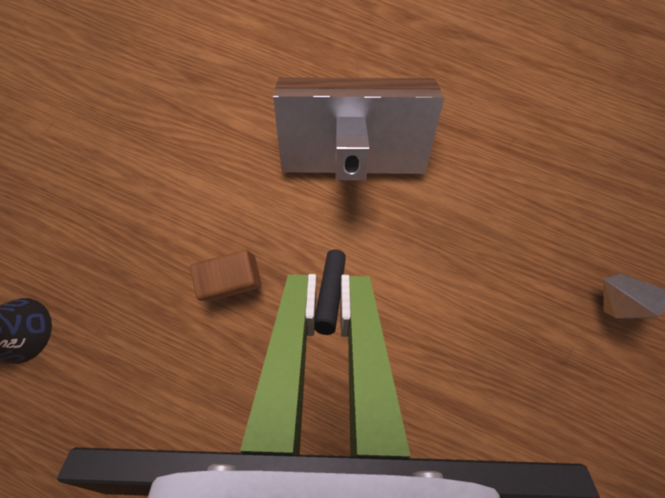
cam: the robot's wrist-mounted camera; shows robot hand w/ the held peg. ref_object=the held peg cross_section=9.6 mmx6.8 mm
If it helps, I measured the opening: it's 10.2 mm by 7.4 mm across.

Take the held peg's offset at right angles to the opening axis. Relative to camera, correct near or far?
Far

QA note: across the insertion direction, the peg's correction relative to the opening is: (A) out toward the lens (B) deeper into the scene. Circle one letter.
B

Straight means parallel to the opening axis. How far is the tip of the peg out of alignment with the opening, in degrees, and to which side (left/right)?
7 degrees, right

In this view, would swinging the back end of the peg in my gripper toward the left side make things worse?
Yes

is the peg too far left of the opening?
yes

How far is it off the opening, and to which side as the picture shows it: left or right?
7.8 mm to the left
